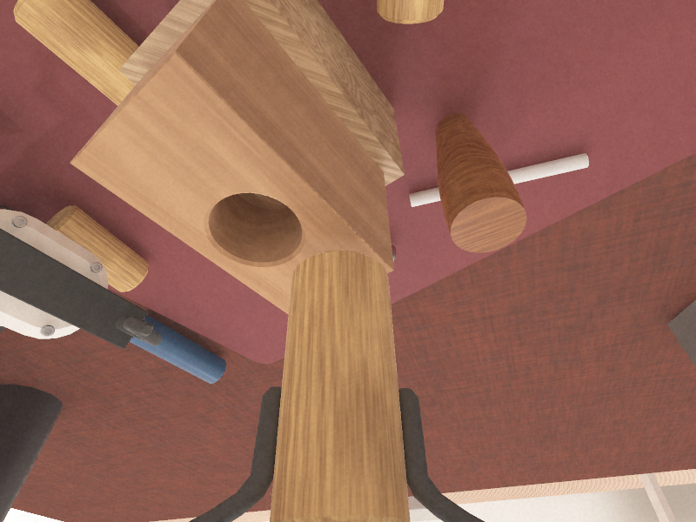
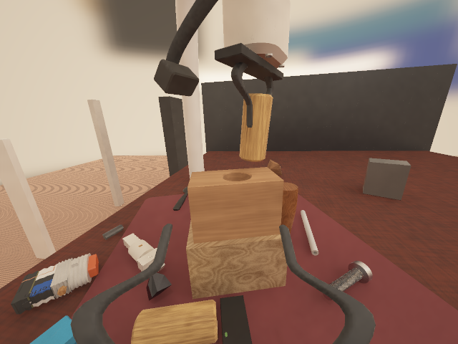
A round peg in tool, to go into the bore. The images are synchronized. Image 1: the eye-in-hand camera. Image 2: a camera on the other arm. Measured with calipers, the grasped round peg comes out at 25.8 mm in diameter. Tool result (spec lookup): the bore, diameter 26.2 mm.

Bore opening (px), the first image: (255, 232)
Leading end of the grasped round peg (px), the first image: (340, 275)
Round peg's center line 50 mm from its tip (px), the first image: (340, 482)
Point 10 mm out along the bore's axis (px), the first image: (249, 258)
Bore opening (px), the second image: (236, 176)
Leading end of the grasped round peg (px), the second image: (252, 158)
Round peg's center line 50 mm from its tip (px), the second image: (257, 105)
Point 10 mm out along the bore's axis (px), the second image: (236, 165)
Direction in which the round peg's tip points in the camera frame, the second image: [-0.05, 0.94, 0.33]
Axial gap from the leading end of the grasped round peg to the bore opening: 11.7 mm
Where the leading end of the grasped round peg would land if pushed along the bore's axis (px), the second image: (251, 169)
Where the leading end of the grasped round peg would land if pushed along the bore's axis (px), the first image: (340, 245)
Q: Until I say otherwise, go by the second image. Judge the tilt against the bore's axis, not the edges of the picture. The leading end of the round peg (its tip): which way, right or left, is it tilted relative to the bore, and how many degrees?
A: Left, 5.2°
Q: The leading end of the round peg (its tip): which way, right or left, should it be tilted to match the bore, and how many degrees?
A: Right, 5.2°
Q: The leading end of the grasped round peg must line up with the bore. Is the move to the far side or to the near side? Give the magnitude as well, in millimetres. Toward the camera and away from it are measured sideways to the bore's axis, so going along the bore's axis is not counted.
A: Near side, 19.4 mm
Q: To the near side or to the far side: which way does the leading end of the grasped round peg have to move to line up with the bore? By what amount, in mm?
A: Near side, 19.4 mm
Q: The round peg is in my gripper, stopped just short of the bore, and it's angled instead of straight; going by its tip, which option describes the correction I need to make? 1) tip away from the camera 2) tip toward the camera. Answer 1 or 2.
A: 2
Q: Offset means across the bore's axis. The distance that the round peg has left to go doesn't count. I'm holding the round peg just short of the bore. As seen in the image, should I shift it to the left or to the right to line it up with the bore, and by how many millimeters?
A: To the left, 14.8 mm
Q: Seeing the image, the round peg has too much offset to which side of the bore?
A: The right
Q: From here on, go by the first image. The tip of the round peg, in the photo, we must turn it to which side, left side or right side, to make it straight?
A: right
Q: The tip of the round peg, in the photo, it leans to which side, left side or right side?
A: left
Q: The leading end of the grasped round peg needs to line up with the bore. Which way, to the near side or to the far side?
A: Near side
